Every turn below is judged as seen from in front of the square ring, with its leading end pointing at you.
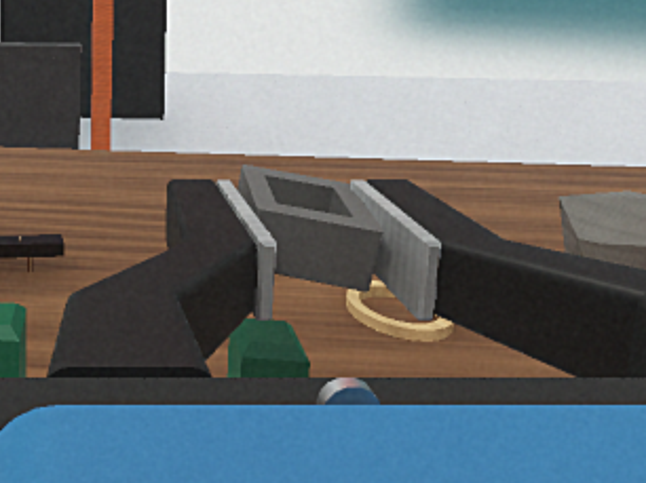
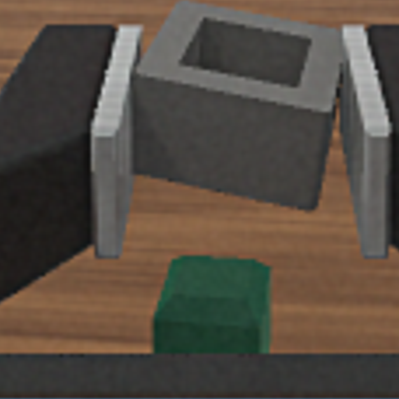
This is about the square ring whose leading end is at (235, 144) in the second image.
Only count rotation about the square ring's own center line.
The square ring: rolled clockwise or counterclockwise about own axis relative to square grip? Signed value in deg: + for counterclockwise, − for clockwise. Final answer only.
10
